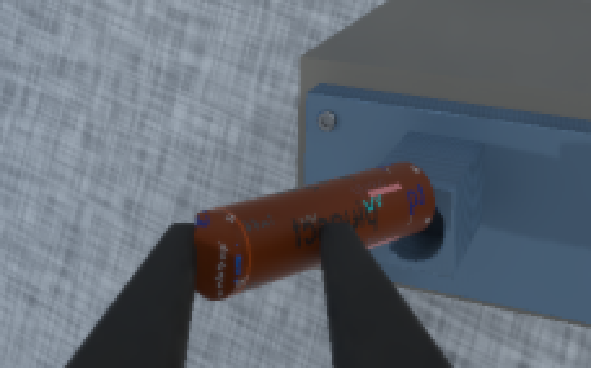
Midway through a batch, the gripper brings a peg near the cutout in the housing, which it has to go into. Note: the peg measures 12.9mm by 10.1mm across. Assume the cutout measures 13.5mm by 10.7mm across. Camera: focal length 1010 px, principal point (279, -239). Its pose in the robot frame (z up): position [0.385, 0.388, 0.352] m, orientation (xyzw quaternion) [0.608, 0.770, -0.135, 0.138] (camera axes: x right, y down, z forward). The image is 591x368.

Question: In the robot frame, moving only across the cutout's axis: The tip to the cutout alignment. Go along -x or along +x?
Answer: +x

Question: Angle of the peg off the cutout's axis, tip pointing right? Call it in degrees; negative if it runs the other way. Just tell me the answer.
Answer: 19

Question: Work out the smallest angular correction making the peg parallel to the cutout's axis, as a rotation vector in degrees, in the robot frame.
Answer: [-20, 2, 0]

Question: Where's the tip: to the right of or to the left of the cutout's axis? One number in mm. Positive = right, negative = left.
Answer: 0

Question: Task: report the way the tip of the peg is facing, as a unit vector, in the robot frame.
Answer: [0.04, 0.35, -0.94]

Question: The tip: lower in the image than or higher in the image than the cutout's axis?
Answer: higher

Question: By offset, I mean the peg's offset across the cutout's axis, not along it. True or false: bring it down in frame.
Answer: True

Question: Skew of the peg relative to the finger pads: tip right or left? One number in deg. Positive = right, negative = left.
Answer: 42

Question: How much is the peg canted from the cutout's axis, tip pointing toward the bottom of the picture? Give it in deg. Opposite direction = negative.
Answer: 7

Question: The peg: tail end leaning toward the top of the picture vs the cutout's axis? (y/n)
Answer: yes

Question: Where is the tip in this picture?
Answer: (407, 197)

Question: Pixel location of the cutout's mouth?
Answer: (410, 226)

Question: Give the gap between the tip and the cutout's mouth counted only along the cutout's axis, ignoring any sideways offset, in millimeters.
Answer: 3 mm

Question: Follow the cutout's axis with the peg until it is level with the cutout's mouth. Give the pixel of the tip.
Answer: (410, 191)
